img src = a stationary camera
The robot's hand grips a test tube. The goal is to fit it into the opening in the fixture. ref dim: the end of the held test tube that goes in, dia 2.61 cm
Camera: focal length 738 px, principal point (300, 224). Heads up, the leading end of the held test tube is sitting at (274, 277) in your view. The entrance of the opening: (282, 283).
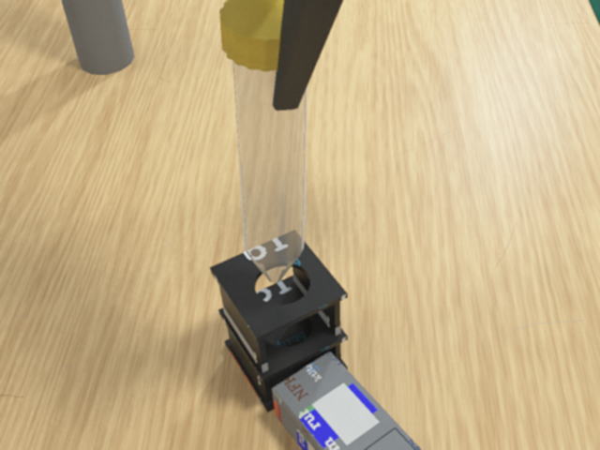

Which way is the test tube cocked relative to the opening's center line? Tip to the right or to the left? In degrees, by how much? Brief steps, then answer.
Tip at (274, 277)
50 mm back along its center line: (273, 199)
If it were straight, that would be at (265, 197)
The difference has a component of 7.0 px to the right
At about 2.45 px/mm, that's 7.0 / 2.45 = 2.9 mm
Its tail end leans asin(2.9 / 50) = 3° that way, so its tip points to the left
So: 3° left

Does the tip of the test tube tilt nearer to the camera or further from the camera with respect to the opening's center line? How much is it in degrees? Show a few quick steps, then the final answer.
If it were straight, the test tube would be seen about 41° from end-on
It's seen about 39° from end-on
Its tail end leans 41 - 39 = 2° nearer to the camera, so its tip points further from the camera
So: 2° further

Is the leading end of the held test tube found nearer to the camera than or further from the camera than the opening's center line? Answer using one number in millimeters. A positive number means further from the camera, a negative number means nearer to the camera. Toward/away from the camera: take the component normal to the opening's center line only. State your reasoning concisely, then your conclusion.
Tip at (274, 277), opening at (282, 283)
Gap along the axis ≈ 12.5 mm
Pushed straight in, it lands at (276, 295)
Its miss has a component of 11.3 px nearer to the camera
Scale that way ≈ 1.62 px/mm
Offset = 11.3 / 1.62 = 7.0 mm
So: -7.0
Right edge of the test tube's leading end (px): (281, 277)
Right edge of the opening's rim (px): (310, 280)
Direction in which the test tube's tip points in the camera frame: [-0.01, 0.69, 0.73]
